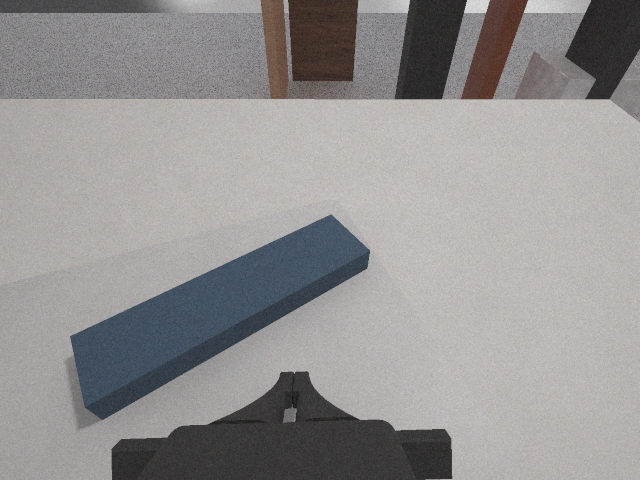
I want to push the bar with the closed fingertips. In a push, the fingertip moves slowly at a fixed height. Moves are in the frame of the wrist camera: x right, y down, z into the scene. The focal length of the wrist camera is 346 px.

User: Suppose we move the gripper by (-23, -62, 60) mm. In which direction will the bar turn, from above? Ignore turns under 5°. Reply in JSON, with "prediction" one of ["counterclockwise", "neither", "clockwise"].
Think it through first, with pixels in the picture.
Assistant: The push goes from (294, 379) to (265, 242).
In the picture, it goes mostly up.
The center of mass is at (238, 297). Projected to the push's height, it's at (236, 293).
The push's line passes right of the center of mass.
Pushing up, right of the center of mass, turns it counterclockwise.
Answer: {"prediction": "counterclockwise"}
